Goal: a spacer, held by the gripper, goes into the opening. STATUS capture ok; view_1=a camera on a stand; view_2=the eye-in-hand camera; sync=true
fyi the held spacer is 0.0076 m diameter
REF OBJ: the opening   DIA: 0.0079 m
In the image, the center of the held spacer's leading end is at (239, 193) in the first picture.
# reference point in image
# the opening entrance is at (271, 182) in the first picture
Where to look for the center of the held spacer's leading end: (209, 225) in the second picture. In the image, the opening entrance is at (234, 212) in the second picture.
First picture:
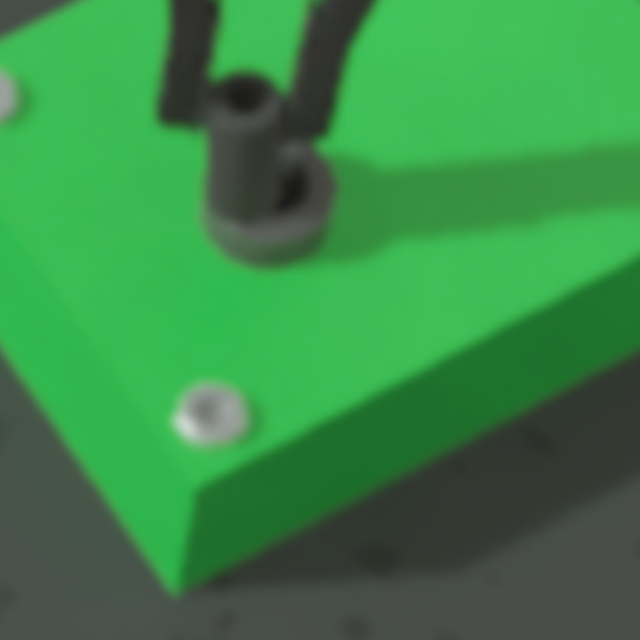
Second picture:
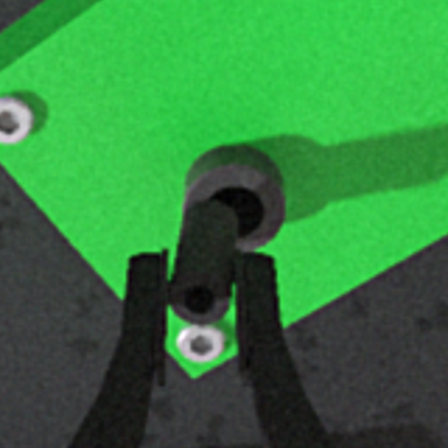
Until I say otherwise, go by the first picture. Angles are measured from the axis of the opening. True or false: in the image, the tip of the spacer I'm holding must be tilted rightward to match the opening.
False
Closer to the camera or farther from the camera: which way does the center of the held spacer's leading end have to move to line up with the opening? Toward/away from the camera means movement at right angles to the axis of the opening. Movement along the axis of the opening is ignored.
Farther
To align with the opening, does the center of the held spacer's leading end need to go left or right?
Right
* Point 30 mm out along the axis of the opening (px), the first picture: (302, 22)
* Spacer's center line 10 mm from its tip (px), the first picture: (242, 141)
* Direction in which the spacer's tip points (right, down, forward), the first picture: [0.10, 0.50, 0.86]
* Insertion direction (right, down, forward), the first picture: [0.03, 0.49, 0.87]
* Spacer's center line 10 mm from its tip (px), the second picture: (204, 264)
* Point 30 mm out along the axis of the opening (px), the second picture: (237, 347)
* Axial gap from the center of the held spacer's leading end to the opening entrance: 0.3 mm
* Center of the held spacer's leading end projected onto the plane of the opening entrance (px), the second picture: (209, 223)
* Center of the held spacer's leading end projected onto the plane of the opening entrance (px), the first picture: (239, 194)
